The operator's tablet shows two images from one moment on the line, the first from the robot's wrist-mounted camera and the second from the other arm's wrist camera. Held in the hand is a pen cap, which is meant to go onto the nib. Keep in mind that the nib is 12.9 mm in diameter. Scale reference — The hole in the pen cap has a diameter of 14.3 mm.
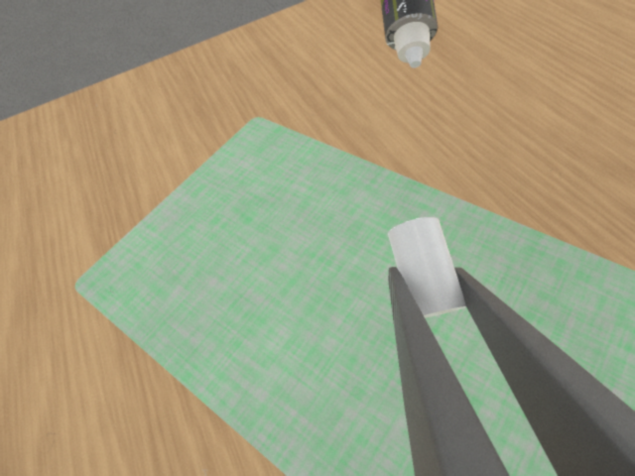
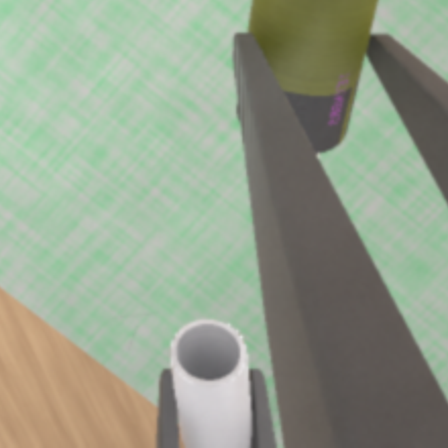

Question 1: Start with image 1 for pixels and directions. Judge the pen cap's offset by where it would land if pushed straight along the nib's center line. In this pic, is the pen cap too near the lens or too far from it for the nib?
Too far
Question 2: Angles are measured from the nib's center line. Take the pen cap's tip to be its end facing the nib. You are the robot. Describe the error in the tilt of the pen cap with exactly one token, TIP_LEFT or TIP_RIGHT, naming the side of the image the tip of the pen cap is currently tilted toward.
TIP_LEFT
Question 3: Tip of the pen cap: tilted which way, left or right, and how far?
9° to the left
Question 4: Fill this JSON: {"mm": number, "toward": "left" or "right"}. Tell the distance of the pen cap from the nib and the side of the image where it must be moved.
{"mm": 8.0, "toward": "right"}
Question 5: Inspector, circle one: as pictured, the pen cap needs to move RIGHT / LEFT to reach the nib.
Right
